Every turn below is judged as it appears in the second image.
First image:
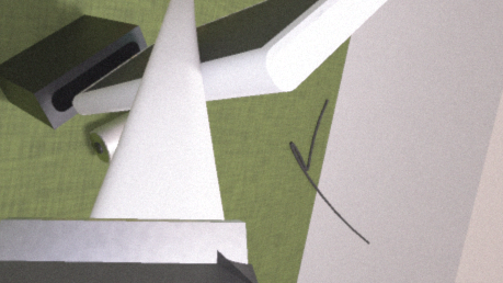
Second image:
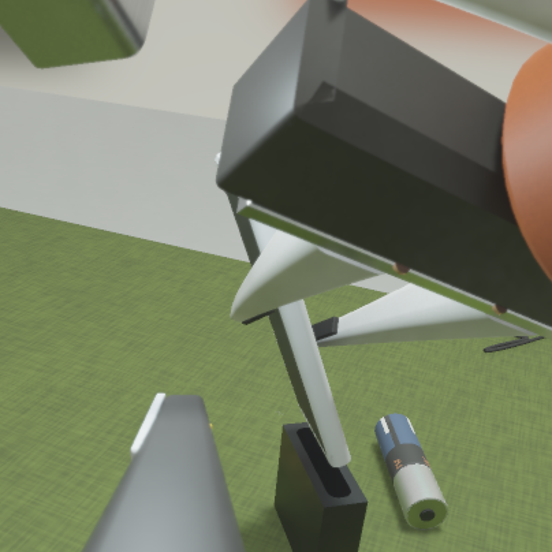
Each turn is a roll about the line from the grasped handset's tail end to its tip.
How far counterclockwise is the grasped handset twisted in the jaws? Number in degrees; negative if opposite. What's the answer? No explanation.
0
